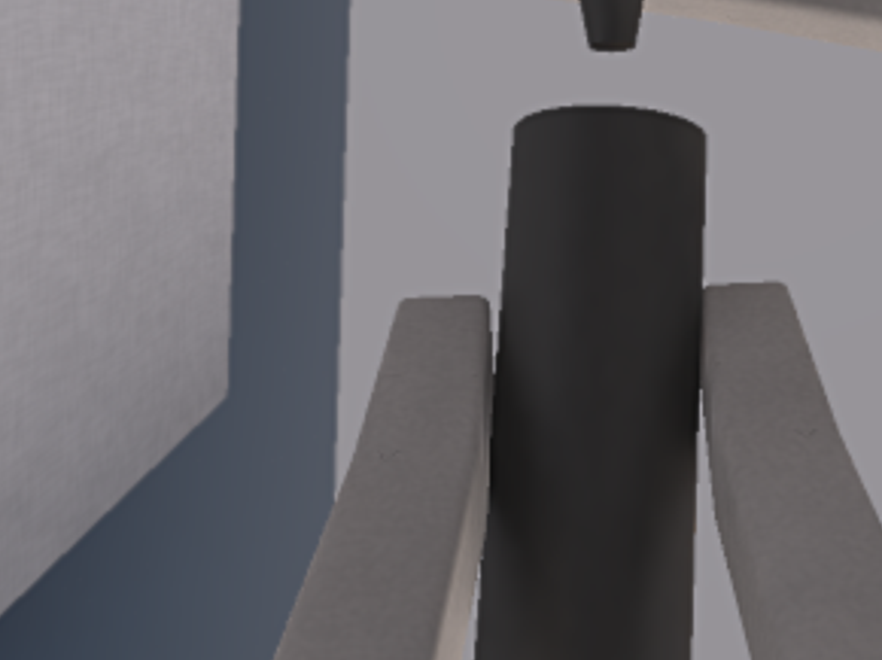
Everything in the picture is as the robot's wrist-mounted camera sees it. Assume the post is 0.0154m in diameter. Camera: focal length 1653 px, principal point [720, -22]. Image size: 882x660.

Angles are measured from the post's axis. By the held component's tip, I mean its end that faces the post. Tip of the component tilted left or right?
Right

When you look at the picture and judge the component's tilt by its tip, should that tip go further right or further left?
The tip should go further left.

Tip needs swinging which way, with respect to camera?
Toward the camera.
